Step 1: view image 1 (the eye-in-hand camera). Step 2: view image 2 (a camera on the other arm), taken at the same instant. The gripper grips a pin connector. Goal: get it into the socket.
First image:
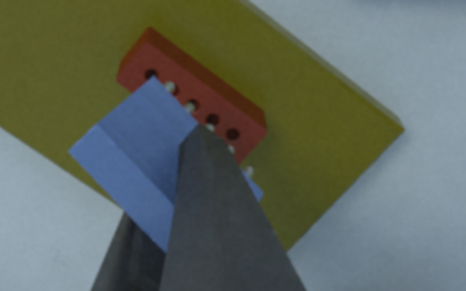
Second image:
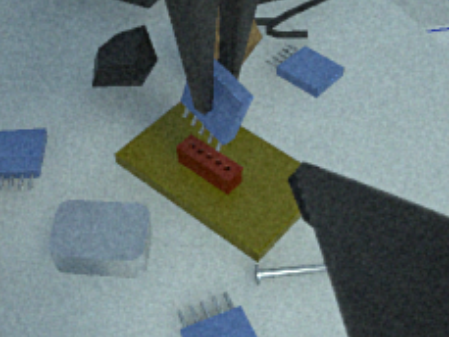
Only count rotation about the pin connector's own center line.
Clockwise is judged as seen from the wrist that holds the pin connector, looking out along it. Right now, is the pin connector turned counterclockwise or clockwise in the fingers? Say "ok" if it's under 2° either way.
clockwise
